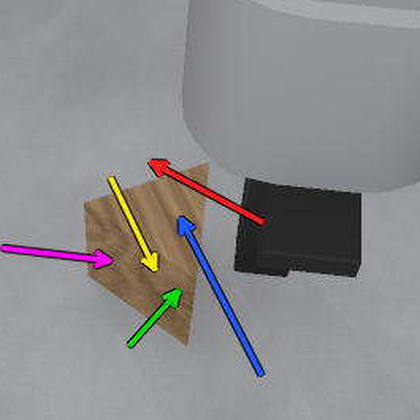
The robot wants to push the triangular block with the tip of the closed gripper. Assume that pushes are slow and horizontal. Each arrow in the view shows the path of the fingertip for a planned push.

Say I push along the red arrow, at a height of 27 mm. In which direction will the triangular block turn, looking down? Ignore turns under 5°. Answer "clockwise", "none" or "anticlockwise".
anticlockwise
